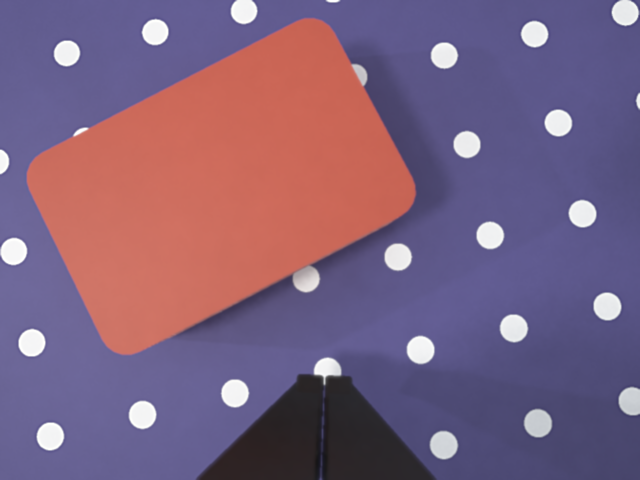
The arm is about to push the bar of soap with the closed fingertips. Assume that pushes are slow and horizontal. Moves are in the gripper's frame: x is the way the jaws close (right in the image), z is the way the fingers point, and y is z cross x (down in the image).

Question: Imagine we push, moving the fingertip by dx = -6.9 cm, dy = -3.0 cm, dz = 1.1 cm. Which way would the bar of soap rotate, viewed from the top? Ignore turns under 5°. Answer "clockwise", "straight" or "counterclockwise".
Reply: clockwise

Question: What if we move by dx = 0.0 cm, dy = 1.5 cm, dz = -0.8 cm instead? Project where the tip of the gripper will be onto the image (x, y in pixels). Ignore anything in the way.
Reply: [321, 456]
